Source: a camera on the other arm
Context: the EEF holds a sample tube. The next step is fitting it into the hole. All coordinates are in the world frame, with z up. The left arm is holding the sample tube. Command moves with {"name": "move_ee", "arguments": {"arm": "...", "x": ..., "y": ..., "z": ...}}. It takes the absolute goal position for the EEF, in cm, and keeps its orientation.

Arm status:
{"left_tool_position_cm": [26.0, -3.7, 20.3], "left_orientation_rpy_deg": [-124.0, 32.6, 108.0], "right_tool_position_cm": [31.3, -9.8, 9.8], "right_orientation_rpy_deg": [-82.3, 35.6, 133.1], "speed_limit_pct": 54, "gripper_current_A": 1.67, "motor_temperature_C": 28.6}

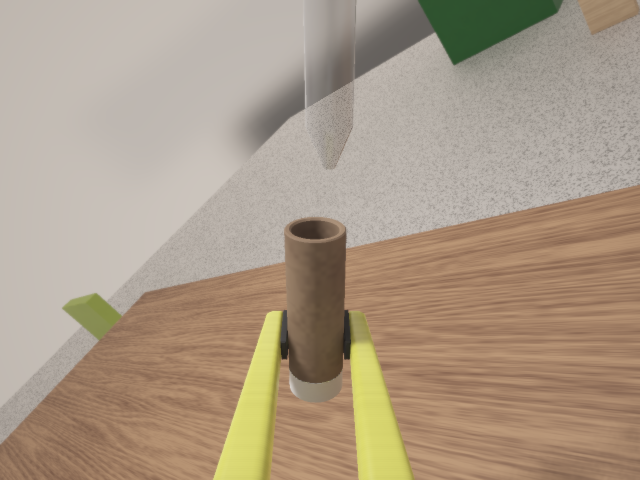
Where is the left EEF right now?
[26.0, -3.7, 20.3]

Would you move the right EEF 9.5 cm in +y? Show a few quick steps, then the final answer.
Now at [31.3, -9.8, 9.8]
Move by [0.0, 9.5, 0.0]
x: 31.3 + 0.0 = 31.3
y: -9.8 + 9.5 = -0.3
z: 9.8 + 0.0 = 9.8
=> {"name": "move_ee", "arguments": {"arm": "right", "x": 31.3, "y": -0.3, "z": 9.8}}
